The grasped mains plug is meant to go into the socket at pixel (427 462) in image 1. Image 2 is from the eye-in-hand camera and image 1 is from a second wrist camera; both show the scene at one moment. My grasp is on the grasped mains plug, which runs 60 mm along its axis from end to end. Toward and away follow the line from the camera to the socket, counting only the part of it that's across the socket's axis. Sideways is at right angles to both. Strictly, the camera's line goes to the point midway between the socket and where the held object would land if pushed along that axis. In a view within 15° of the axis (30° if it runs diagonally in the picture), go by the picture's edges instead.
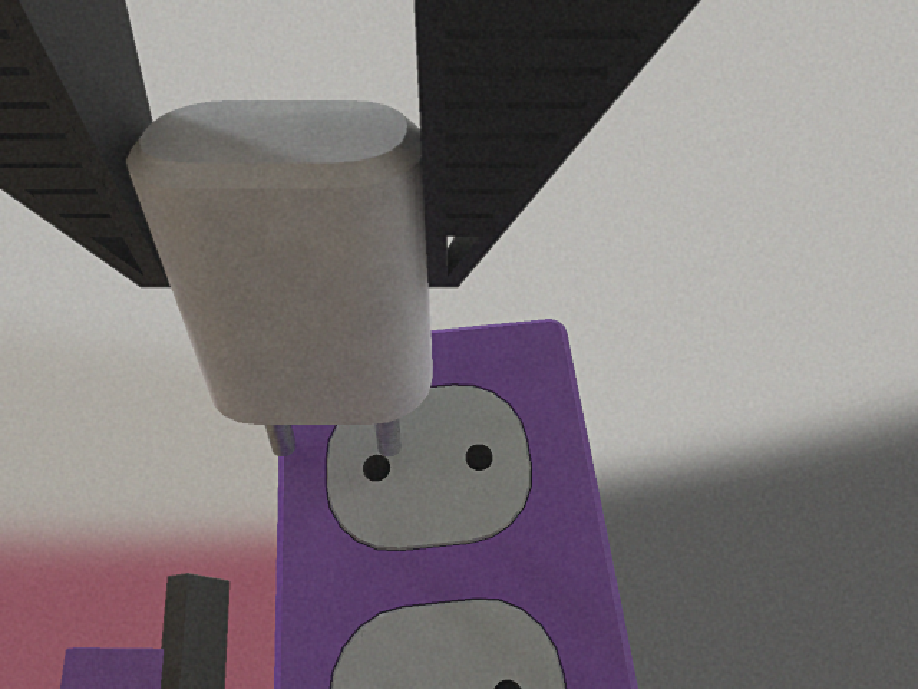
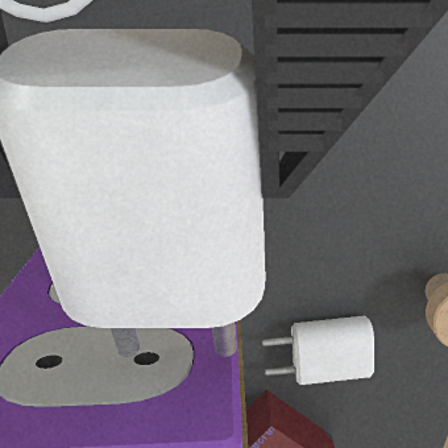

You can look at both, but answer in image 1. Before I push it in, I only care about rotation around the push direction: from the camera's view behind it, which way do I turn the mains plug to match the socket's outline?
Counterclockwise
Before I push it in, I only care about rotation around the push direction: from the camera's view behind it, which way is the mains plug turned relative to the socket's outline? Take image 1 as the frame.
Clockwise
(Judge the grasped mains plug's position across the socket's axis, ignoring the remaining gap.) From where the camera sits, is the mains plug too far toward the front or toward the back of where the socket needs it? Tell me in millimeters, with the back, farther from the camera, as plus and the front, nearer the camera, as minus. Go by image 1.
+8.1 mm
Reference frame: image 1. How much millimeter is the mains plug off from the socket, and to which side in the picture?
14.2 mm to the left
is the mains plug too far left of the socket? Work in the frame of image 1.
yes
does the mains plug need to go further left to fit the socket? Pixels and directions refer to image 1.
no
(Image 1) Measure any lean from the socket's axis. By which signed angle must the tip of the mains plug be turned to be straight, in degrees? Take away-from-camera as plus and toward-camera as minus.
+19°
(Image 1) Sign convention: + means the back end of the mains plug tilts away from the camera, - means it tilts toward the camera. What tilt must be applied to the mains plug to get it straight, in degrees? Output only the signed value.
-19
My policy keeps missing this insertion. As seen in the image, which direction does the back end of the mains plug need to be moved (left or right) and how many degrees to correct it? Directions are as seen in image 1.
Left, 10 degrees
